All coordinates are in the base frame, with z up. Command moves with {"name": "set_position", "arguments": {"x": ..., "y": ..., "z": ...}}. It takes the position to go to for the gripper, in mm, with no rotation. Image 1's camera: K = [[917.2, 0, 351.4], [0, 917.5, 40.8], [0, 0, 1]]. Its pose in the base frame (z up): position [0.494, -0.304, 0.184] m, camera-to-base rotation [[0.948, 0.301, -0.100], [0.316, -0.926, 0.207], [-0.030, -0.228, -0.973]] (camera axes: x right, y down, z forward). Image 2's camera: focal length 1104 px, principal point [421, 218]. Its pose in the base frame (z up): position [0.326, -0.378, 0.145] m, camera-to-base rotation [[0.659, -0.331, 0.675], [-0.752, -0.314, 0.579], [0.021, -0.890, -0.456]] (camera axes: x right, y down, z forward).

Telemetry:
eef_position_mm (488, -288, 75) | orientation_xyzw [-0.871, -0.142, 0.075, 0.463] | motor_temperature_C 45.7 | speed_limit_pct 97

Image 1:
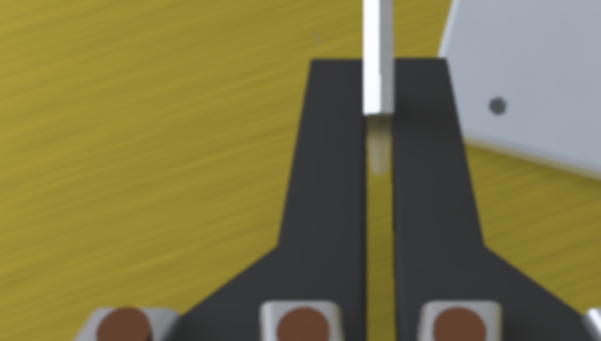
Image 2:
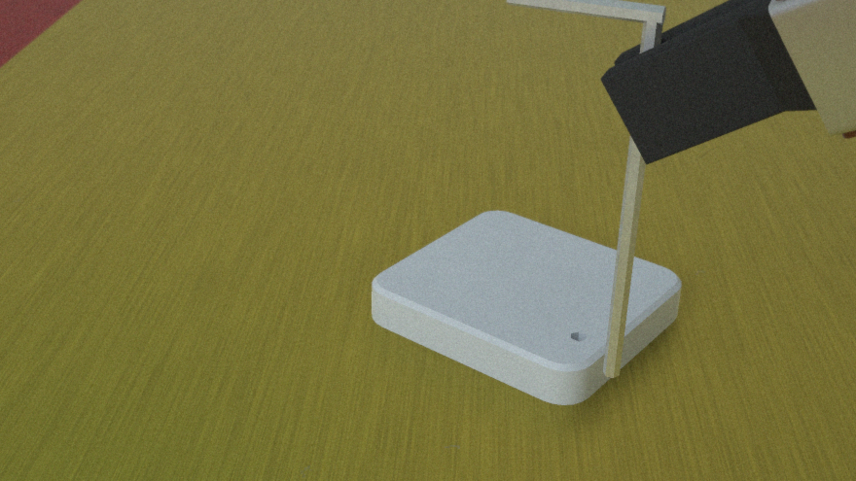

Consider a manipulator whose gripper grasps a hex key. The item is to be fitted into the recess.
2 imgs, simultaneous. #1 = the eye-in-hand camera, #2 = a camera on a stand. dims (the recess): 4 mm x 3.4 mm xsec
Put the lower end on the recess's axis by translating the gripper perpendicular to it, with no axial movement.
{"name": "set_position", "arguments": {"x": 506, "y": -269, "z": 75}}
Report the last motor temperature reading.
45.7 C
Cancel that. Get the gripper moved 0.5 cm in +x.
{"name": "set_position", "arguments": {"x": 493, "y": -288, "z": 75}}
